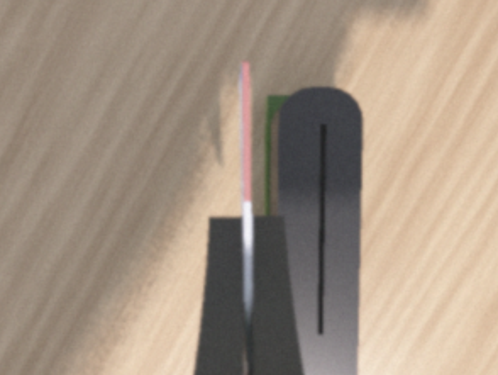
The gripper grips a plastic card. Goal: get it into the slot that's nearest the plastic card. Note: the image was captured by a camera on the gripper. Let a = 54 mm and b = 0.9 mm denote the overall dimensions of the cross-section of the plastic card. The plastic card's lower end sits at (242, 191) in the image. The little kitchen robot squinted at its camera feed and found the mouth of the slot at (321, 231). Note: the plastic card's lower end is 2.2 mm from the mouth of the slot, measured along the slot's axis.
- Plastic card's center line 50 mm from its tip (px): (244, 227)
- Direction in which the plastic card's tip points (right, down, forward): [-0.03, -0.18, 0.98]
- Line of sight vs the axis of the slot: 10 degrees
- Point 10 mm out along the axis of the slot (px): (327, 235)
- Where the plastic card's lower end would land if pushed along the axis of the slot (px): (242, 191)
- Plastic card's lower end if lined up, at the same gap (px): (323, 231)
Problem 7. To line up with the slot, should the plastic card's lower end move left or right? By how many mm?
Right, 20.4 mm
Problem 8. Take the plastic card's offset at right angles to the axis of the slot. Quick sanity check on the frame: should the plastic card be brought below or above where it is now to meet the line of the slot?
Below
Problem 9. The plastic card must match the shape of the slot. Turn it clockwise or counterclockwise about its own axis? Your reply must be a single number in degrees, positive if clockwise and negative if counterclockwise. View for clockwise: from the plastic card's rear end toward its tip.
+1
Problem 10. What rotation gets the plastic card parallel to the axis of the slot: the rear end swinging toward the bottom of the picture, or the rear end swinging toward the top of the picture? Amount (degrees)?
Up, 4 degrees
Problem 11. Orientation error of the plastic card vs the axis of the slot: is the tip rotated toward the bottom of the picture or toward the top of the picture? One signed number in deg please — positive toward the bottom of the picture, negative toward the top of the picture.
-4
